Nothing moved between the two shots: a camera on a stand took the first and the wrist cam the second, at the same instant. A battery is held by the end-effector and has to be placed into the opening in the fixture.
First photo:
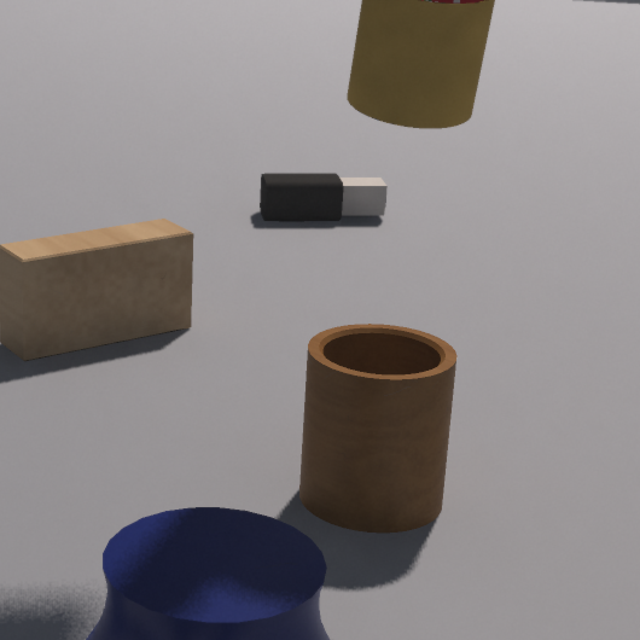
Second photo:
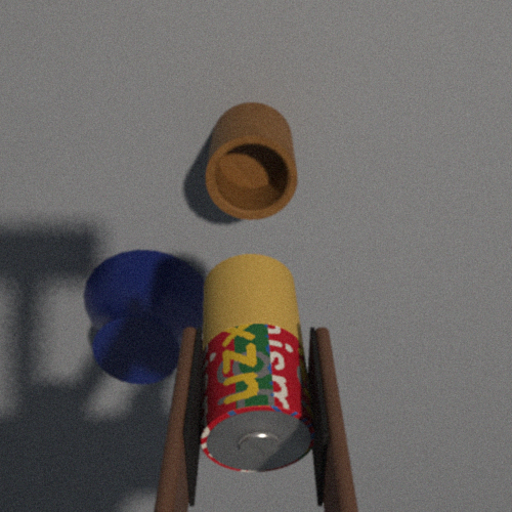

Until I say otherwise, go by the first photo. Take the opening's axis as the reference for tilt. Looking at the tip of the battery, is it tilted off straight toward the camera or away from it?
Away

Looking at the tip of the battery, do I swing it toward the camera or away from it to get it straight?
Toward

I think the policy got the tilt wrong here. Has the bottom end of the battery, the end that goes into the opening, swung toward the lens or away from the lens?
away

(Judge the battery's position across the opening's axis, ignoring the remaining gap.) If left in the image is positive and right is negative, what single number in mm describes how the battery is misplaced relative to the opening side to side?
-2 mm

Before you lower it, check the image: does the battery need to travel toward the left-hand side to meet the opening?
Yes

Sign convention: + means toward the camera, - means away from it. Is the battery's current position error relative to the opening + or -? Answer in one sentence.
The error is +.

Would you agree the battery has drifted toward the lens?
Yes

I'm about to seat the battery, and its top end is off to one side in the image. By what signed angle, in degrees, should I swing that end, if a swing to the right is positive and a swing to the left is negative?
-5°

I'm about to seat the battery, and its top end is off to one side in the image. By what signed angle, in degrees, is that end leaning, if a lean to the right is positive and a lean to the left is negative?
5°
